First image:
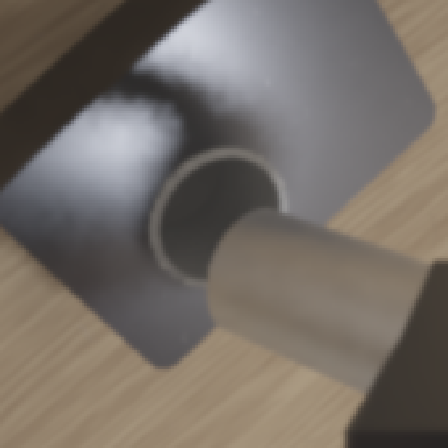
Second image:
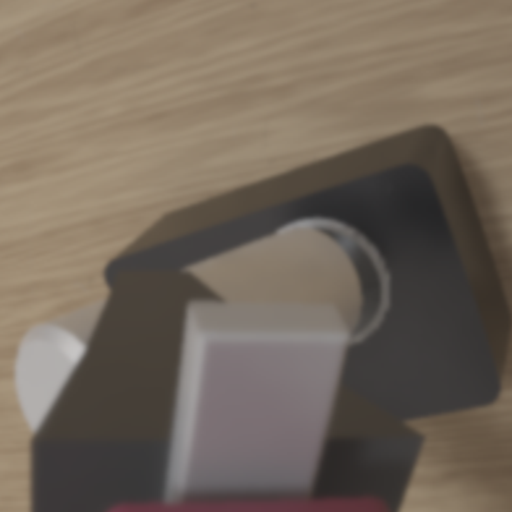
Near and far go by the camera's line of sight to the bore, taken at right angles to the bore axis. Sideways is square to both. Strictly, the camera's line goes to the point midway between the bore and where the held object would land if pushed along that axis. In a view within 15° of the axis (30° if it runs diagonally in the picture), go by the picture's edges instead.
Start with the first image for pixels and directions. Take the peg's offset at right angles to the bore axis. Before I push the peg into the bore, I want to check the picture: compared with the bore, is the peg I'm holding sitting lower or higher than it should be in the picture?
lower
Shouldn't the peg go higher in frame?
Yes
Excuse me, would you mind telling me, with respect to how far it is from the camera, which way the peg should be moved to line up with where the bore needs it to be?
Nearer the camera
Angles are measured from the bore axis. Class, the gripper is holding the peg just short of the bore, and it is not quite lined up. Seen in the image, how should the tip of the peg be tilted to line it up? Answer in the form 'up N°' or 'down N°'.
up 16.3°
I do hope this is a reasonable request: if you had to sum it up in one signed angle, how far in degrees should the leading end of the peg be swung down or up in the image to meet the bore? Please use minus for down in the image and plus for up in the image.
+16.3°
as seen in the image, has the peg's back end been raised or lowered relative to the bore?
it's been raised.
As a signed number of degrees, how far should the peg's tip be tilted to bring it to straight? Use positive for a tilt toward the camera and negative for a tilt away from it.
-14.0°
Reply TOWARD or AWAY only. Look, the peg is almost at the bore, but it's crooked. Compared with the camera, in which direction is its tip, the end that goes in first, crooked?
TOWARD
